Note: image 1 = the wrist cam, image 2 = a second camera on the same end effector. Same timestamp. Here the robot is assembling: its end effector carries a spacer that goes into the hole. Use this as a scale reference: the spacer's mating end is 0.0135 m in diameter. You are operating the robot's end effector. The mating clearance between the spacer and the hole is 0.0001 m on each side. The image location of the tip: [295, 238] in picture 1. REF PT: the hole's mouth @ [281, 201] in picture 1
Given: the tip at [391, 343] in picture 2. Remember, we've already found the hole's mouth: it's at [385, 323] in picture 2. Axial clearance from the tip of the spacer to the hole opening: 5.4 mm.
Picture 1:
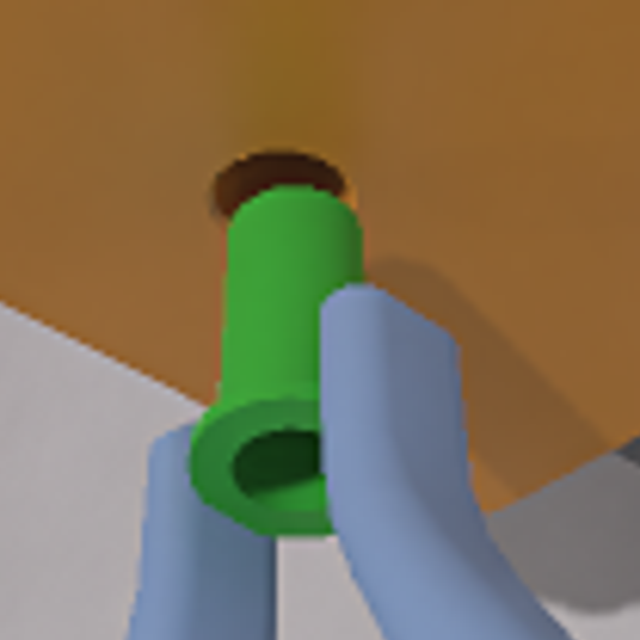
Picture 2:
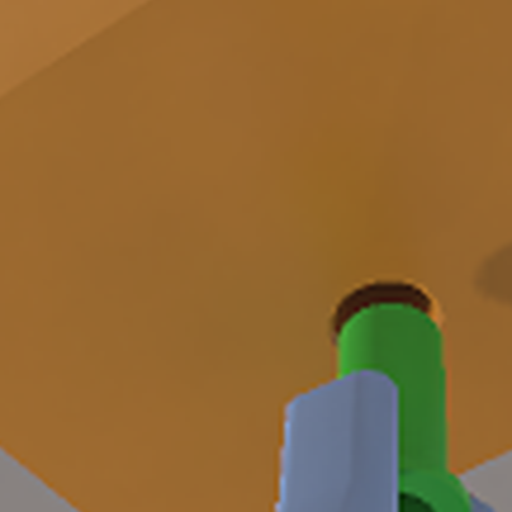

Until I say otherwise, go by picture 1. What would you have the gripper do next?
Swing the spacer's tail end 8° away from the camera, pivoting on its tip. Move the spacer 1.5 mm left and 0.5 mm away from the camera. Then push it straight in.
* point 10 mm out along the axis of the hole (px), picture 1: [280, 277]
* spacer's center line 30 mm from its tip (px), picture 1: [293, 465]
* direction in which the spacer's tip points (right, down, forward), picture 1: [0.10, -0.62, 0.78]
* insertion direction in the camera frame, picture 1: [0.08, -0.72, 0.68]
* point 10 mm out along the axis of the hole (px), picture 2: [396, 376]
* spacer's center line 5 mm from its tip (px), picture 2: [391, 369]
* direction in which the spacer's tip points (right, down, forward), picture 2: [0.09, -0.62, 0.78]
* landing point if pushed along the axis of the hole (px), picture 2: [385, 315]
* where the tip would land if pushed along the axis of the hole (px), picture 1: [295, 198]
